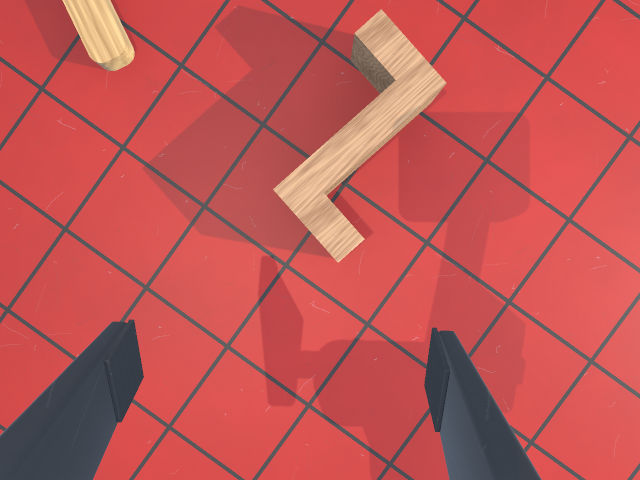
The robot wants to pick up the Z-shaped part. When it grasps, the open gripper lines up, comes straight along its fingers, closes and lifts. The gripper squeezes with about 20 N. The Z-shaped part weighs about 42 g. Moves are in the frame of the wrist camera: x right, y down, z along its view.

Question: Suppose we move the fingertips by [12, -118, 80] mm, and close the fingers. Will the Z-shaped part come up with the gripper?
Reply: No.

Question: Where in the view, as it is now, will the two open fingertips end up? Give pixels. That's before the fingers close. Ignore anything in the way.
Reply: [239, 16] and [415, 19]

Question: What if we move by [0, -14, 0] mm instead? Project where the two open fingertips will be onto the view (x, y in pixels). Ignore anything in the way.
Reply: [139, 291] and [427, 298]

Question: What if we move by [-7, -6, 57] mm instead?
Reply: [177, 297] and [375, 303]

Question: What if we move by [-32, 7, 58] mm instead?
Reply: [107, 333] and [303, 339]

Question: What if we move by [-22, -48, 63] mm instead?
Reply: [140, 183] and [331, 188]
